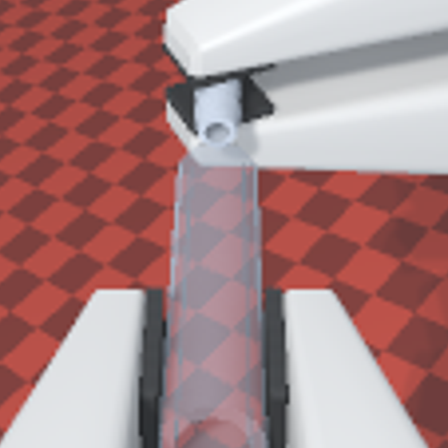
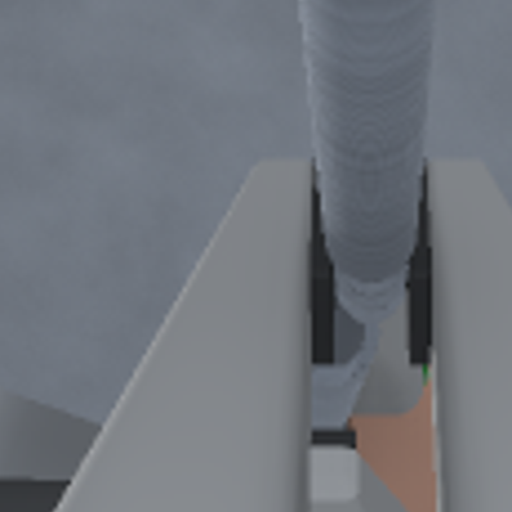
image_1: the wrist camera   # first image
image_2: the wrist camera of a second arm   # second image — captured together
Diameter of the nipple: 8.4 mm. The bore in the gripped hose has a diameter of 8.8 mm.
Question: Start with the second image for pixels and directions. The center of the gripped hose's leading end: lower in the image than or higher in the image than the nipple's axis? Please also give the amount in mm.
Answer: 0 mm

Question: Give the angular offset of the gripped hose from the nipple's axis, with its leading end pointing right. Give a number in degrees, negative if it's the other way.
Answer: 5
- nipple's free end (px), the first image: [217, 132]
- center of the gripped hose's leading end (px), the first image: [217, 174]
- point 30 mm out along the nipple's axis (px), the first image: [216, 259]
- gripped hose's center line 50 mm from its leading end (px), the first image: [213, 428]
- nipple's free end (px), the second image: [370, 294]
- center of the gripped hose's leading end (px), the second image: [332, 329]
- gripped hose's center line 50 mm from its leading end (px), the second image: [312, 401]
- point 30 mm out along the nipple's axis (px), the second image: [371, 351]
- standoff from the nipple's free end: 17 mm
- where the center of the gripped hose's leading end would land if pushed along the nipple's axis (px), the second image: [328, 295]
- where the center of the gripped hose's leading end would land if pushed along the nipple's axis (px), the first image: [217, 108]
